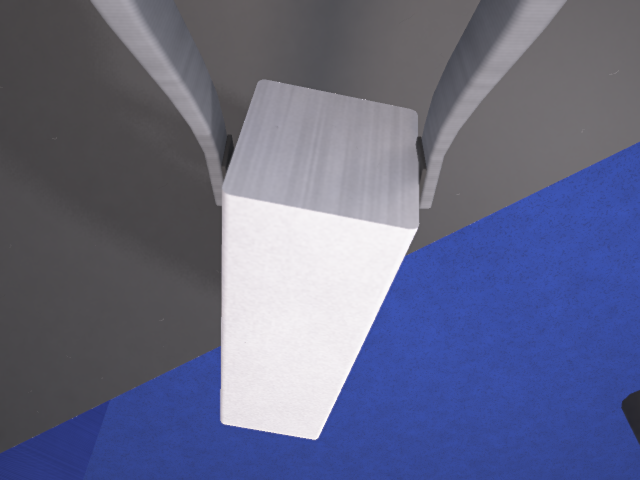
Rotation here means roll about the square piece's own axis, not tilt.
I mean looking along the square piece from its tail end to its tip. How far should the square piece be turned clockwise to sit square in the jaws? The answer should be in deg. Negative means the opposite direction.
-6

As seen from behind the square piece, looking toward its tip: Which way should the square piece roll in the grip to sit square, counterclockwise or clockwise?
counterclockwise

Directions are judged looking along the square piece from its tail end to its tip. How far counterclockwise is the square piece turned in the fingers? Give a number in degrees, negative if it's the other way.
-6

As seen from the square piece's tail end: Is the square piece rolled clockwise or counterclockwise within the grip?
clockwise
